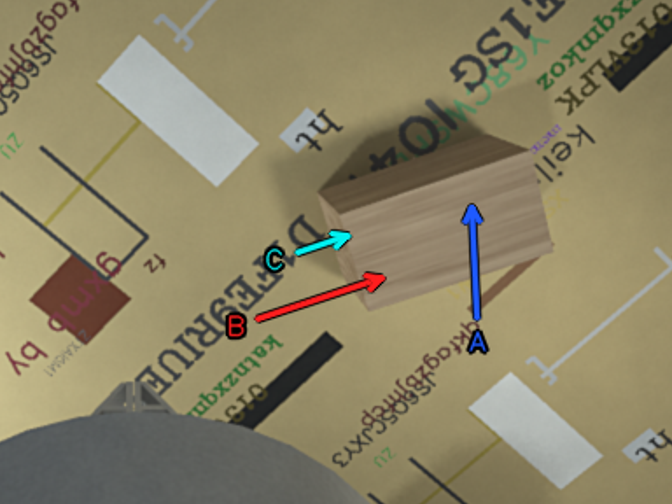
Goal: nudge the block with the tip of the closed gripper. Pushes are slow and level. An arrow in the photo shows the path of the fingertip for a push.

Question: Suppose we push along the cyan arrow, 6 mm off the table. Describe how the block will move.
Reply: It slides along with almost no turn.
